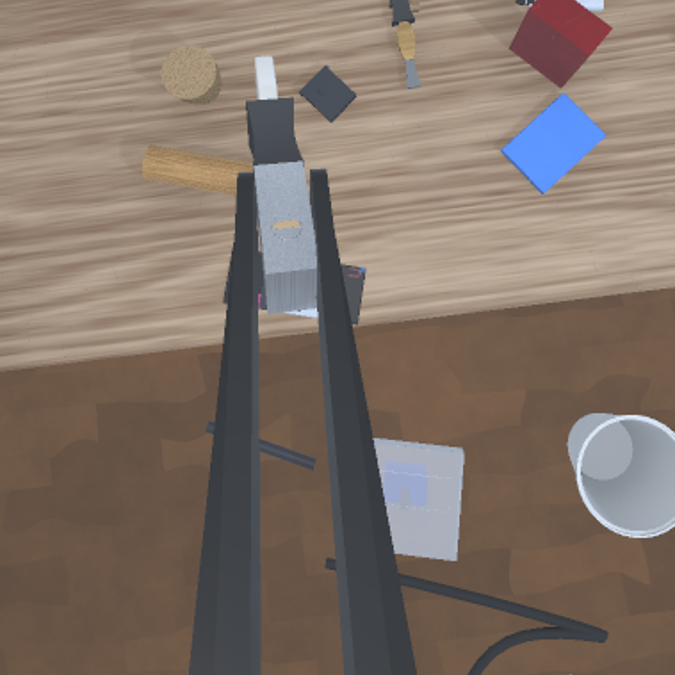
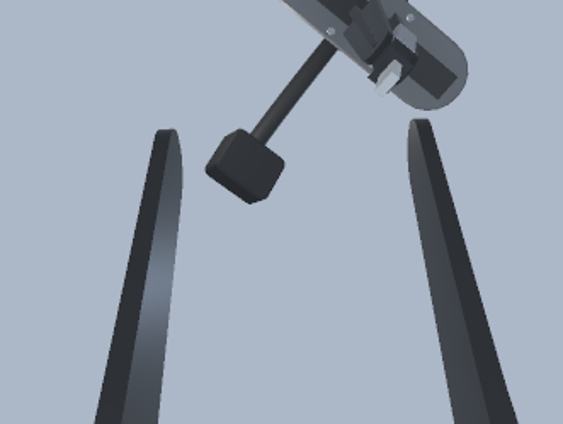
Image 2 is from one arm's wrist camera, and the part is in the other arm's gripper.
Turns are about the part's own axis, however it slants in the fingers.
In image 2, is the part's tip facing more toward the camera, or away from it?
Toward

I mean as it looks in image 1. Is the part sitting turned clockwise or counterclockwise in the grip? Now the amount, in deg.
Clockwise, 1 deg
